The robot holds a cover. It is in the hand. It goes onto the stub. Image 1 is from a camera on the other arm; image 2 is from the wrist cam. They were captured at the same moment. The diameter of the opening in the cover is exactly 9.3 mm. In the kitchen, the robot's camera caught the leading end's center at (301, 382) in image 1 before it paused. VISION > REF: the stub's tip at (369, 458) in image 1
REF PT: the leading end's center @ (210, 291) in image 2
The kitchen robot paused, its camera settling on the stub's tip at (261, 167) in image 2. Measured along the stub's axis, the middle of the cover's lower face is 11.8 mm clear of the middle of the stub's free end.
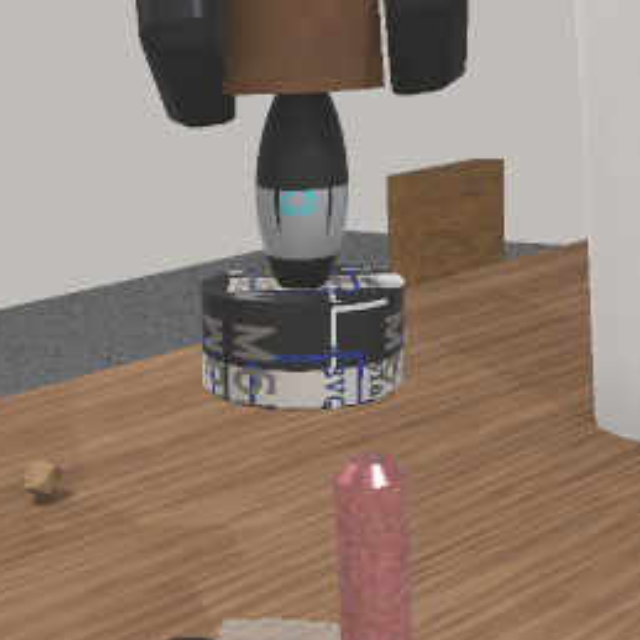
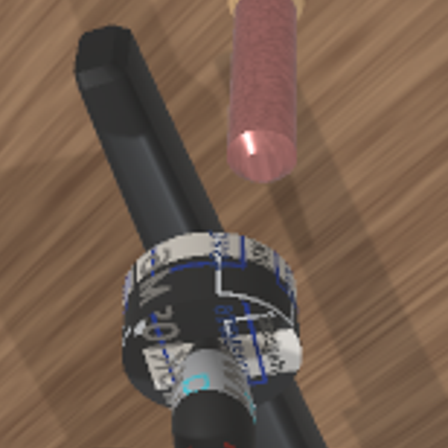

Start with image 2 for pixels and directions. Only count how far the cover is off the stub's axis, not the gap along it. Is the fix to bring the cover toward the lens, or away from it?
Toward the lens, 9.6 mm.
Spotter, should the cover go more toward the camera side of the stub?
Yes
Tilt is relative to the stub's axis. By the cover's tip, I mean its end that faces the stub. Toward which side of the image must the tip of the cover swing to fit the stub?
Right
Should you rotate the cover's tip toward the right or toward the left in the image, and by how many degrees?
Toward the right, 3°
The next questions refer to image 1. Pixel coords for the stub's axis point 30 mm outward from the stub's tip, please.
(360, 190)
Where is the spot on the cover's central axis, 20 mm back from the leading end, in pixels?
(301, 187)
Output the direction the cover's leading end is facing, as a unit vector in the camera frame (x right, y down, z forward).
[0.05, 0.94, 0.33]
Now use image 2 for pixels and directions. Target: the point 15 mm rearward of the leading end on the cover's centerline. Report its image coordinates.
(212, 389)
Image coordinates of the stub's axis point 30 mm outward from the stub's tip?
(258, 359)
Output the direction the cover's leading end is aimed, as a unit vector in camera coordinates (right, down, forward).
[-0.12, -0.71, 0.70]
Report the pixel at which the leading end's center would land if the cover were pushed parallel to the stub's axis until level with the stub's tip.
(213, 221)
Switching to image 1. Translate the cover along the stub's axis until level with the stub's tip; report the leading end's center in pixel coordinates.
(307, 487)
